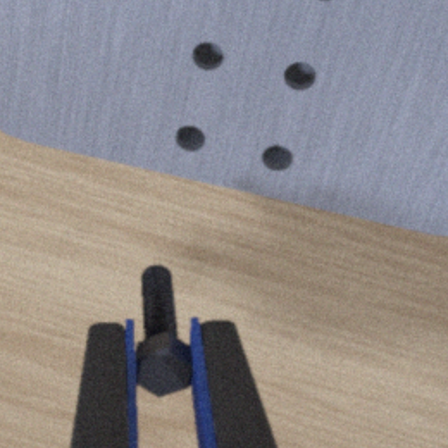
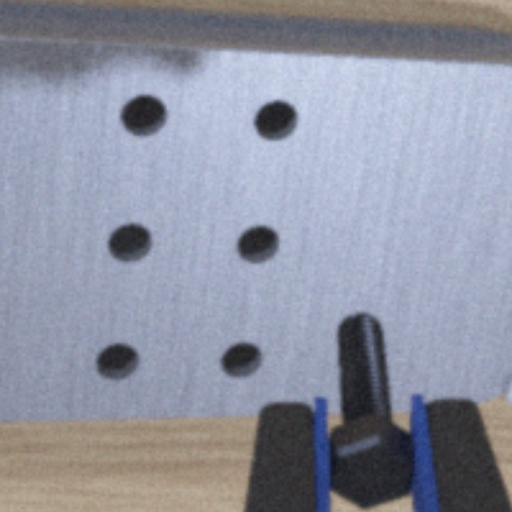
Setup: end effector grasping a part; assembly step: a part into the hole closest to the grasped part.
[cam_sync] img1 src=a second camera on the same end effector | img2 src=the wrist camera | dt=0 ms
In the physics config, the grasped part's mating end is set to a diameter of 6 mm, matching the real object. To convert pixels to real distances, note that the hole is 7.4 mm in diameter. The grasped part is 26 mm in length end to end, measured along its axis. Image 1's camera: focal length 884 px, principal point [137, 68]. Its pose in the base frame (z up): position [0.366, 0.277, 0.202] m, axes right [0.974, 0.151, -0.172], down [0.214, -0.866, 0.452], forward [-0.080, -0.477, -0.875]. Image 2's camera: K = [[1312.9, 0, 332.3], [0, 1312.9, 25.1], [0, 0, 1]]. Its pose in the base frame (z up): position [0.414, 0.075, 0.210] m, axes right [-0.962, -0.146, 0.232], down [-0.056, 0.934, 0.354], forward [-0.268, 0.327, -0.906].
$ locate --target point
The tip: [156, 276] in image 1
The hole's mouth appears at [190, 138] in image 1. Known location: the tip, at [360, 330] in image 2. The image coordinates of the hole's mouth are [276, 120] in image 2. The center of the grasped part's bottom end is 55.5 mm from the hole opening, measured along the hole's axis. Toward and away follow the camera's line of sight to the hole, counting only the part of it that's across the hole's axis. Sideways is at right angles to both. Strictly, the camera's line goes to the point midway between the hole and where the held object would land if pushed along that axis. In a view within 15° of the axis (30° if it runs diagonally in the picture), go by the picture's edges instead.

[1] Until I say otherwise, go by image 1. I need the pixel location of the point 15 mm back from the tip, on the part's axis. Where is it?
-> [160, 330]
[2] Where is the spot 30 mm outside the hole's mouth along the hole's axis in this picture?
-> [173, 211]
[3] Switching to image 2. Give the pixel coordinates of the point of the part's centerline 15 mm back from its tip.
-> [366, 410]
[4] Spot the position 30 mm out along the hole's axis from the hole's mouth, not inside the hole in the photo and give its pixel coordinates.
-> [316, 208]
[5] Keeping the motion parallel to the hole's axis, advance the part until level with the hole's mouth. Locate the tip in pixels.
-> [275, 140]
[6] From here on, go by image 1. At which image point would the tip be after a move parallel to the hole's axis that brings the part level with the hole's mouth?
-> [191, 126]
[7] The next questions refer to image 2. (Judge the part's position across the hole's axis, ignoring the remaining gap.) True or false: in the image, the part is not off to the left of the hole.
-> False
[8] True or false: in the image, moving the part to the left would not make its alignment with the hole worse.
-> False
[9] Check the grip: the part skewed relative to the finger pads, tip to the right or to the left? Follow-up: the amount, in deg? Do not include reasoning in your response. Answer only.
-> 0.0°
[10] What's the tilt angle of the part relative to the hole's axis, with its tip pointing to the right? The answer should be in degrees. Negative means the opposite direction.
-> 12.0
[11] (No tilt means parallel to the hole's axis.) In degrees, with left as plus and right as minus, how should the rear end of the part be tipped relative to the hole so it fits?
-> -12.0°
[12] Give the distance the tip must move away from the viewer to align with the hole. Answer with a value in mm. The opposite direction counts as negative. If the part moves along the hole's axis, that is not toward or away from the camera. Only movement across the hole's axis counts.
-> -3.3
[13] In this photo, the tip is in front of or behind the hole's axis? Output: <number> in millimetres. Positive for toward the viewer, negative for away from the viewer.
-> -3.3
